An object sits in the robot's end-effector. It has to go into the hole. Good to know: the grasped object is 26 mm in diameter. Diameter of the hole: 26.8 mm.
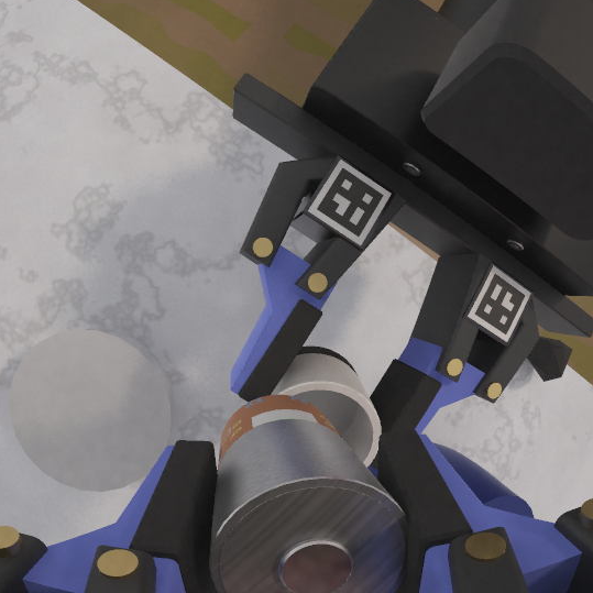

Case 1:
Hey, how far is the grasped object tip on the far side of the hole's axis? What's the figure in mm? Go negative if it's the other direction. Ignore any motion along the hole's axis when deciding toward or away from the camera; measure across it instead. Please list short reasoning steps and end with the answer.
Leading end at (277, 447), hole at (317, 440)
Gap along the axis ≈ 4.9 mm
Pushed straight in, it lands at (277, 438)
Its miss has a component of 5.6 px toward the camera
Scale that way ≈ 3.58 px/mm
Offset = 5.6 / 3.58 = 1.6 mm
Answer: -1.6

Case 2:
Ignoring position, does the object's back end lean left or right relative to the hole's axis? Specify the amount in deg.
6° right

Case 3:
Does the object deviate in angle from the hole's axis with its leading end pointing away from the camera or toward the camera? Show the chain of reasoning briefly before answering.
If it were straight, the object would be seen about 29° from end-on
It's seen about 20° from end-on
Its back end leans 29 - 20 = 9° toward the camera, so its leading end points away from the camera
Answer: away
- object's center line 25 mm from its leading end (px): (291, 491)
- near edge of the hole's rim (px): (313, 390)
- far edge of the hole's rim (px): (321, 485)
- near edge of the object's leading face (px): (271, 394)
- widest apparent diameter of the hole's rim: 113 px
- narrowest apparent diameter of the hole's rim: 94 px
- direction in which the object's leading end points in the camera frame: [-0.11, 0.22, 0.97]
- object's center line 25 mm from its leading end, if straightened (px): (278, 511)
